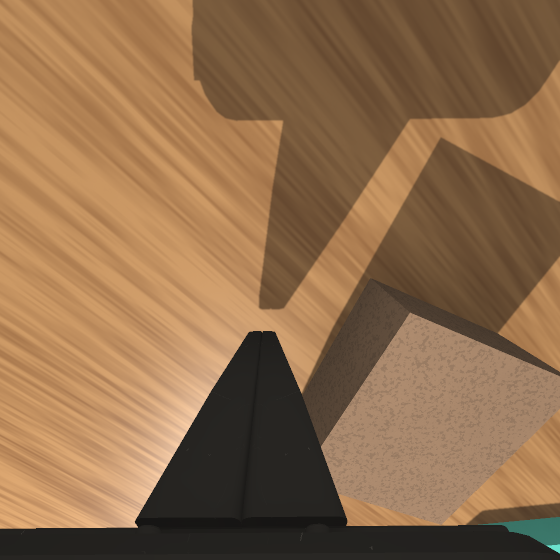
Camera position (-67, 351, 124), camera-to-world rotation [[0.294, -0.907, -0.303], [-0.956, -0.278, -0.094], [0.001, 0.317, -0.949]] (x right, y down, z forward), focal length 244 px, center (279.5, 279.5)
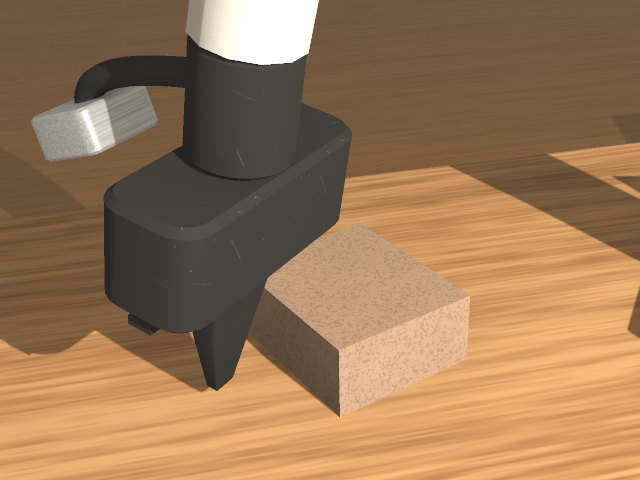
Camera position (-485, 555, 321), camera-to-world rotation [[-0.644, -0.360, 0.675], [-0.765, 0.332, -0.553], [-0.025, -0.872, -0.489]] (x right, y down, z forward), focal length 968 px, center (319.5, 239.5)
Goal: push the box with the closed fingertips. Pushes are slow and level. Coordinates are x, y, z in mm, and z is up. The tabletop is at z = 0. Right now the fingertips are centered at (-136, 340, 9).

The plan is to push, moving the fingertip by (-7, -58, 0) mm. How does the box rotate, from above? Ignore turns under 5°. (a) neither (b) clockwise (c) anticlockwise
a

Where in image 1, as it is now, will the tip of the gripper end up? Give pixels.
(356, 371)

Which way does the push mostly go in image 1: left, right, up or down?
right

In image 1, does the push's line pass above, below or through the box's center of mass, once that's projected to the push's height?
Through it

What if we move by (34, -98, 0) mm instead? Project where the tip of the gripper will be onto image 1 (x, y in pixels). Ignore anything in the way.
(457, 328)

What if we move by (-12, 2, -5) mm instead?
(254, 346)

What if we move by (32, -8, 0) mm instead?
(294, 286)

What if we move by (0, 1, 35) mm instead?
(254, 381)
